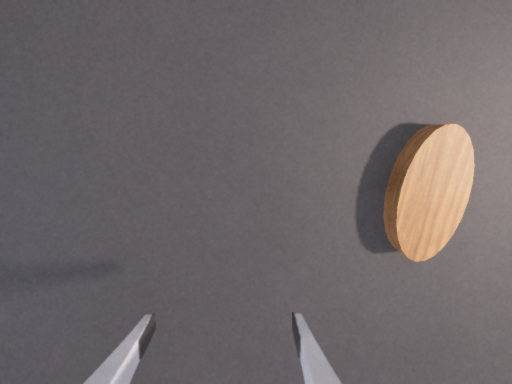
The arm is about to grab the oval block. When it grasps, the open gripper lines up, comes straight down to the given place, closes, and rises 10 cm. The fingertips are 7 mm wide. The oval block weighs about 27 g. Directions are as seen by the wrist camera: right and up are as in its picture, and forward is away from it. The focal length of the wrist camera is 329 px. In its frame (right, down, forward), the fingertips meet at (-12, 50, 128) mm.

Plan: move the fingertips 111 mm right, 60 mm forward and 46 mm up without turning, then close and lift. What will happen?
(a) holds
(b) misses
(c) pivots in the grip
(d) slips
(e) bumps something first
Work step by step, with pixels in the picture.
Open fingertips: (382, 199) and (474, 199)
Their height above the table: 14 mm
Way in: clear.
The fingers overlap it by 4 mm from their tips.
Width at the pads: 39 mm
Once gripped, the pads press on it head-on.
Weight: about 27 g
Center of mass: (426, 192), 3 mm horizontally from the middle of where it's gripped
The pads can hold that.
Answer: a

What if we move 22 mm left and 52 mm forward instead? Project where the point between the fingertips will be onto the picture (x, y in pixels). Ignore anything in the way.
(192, 283)

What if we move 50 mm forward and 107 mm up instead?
(233, 87)
